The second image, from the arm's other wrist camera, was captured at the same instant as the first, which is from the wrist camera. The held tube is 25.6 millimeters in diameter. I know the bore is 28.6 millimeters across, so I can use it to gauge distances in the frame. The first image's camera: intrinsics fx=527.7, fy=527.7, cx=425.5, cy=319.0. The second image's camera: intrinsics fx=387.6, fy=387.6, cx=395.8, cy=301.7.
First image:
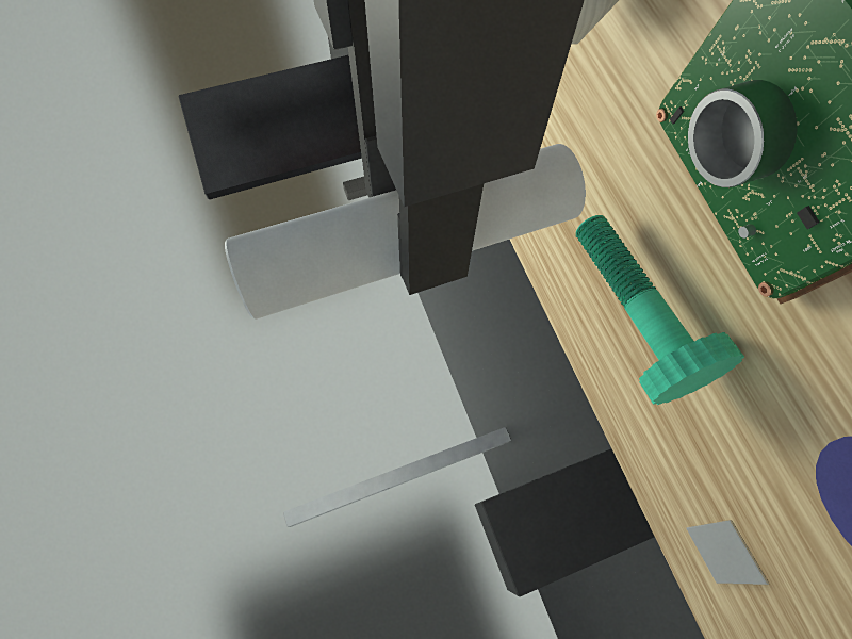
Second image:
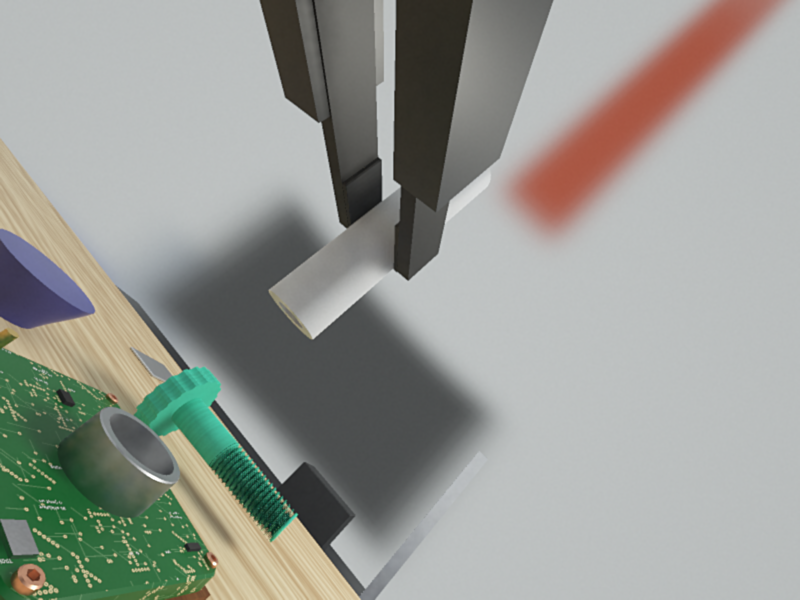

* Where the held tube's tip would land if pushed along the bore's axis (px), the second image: (137, 442)
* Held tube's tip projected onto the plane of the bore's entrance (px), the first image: (727, 133)
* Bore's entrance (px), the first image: (721, 140)
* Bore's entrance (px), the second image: (143, 443)
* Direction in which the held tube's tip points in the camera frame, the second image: [-0.70, 0.64, -0.32]
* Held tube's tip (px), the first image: (564, 182)
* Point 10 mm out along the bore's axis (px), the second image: (168, 422)

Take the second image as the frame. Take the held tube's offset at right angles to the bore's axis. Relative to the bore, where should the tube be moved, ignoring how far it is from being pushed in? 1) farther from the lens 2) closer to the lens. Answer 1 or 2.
1

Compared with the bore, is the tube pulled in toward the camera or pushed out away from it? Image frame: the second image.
Pulled in
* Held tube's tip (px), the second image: (290, 315)

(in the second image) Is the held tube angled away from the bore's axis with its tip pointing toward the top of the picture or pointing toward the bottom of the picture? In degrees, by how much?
0°

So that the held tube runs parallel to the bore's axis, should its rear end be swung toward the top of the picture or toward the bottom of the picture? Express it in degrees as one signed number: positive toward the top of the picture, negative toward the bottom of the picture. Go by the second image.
0
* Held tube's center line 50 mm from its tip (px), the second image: (380, 240)
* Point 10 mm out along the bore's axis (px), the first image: (698, 147)

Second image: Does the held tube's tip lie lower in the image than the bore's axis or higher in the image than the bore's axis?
Higher

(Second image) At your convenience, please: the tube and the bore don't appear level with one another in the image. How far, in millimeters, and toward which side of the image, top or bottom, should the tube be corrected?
Toward the bottom, 1.7 mm
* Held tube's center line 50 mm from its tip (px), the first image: (427, 223)
